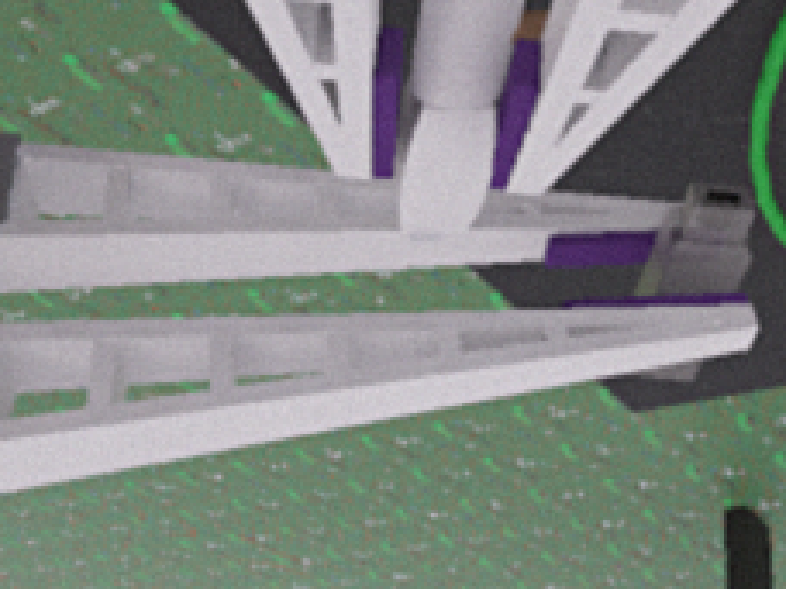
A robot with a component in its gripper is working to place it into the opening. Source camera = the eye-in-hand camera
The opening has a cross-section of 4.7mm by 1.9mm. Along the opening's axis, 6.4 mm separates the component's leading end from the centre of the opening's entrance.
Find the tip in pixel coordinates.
[425, 236]
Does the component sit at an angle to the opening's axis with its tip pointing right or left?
left
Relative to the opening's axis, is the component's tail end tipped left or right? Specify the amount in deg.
3 deg right
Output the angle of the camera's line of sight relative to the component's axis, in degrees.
36
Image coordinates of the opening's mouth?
[723, 196]
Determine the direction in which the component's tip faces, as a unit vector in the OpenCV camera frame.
[-0.10, 0.57, 0.81]
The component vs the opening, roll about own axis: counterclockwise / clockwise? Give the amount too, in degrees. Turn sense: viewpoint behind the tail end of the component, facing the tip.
Hard to tell from this view: probably between 20 deg clockwise and 16 deg counterclockwise. I'd look again from closer, or from another side.
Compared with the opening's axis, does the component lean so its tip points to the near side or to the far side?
far side
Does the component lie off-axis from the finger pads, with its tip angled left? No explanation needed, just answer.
yes
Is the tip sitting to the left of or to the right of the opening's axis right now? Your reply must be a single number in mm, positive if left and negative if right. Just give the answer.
+33.9
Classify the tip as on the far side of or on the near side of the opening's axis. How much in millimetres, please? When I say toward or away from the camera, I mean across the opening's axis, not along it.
25.4 mm to the near side
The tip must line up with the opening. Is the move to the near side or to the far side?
far side
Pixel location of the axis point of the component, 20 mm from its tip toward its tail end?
[447, 125]
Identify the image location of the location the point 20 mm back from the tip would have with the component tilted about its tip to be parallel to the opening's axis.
[440, 116]
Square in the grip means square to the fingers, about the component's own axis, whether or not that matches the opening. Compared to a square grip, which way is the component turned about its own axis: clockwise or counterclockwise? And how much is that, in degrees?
Hard to tell from this view: somewhere between 12 deg clockwise and 24 deg counterclockwise. A closer look or another angle would help.
